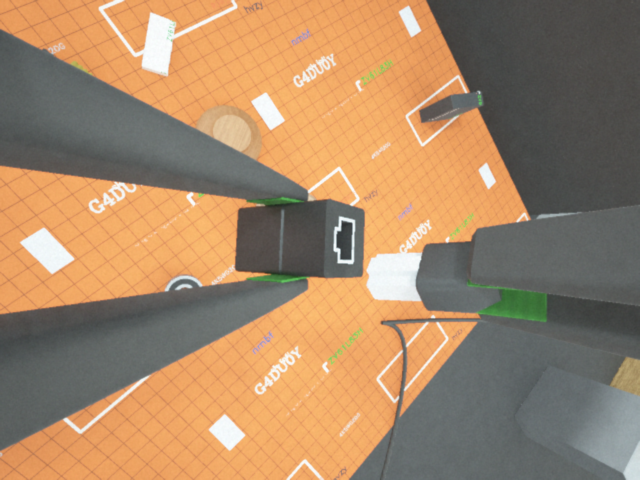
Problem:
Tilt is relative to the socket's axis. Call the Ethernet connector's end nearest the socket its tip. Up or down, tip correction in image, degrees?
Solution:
Up 3°
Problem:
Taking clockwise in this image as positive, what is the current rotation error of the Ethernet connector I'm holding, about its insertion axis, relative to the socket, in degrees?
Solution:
+40°
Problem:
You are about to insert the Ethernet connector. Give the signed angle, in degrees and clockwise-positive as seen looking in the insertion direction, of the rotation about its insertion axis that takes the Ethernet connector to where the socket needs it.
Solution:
-40°
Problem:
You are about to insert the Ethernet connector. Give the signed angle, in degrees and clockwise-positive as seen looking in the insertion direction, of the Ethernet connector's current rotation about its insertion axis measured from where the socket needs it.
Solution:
+40°
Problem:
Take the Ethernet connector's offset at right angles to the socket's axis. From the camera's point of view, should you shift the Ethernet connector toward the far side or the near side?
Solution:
The near side
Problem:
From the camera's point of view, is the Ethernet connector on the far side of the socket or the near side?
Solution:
The far side
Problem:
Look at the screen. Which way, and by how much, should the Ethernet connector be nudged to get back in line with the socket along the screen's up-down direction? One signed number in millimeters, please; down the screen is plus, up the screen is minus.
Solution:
-10.5 mm
